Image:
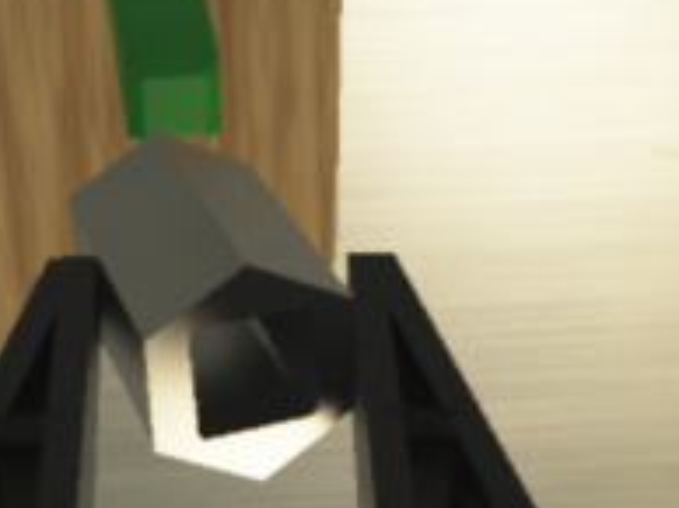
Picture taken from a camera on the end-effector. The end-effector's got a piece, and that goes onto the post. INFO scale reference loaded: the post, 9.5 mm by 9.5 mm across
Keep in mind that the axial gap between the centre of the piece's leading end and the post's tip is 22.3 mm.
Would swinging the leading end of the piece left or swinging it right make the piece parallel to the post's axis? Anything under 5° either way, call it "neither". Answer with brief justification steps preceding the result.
Leading end at (163, 228)
20 mm back along its center line: (229, 333)
If it were straight, that would be at (188, 371)
The difference has a component of 47.3 px right
At about 12.65 px/mm, that's 47.3 / 12.65 = 3.7 mm
Its rear end leans asin(3.7 / 20) = 11° that way, so its leading end points left
Final answer: Right
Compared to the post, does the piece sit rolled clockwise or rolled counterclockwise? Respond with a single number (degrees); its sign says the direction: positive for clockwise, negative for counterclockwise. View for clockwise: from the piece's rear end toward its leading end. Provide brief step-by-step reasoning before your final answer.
Across its leading end, its midline runs from (71, 246) to (252, 211)
Matched to the post, that would run from (71, 244) to (252, 213)
So it's rolled about 1° counterclockwise
Final answer: -1
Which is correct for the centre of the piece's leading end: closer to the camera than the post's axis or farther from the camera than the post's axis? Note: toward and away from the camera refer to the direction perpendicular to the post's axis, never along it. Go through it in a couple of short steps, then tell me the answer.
Leading end at (163, 228), post at (175, 105)
Gap along the axis ≈ 22.3 mm
Pushed straight on, it lands at (140, 98)
Its miss has a component of 13.0 px closer to the camera
Scale that way ≈ 8.84 px/mm
Offset = 13.0 / 8.84 = 1.5 mm
Final answer: Closer
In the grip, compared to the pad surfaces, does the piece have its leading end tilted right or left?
Left
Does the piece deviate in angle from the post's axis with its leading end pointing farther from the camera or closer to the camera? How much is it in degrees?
Farther, 8°
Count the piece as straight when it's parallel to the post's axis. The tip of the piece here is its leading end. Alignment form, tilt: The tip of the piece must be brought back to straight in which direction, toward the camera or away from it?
The tip must be brought back 8° toward the camera.
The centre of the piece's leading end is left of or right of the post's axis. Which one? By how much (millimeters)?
Left, 3.1 mm
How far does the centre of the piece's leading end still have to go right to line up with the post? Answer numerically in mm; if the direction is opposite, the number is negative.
+3.1
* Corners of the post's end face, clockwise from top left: (133, 73), (213, 67), (215, 136), (136, 142)
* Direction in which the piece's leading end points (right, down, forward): [-0.31, -0.45, 0.84]
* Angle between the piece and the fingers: 22°
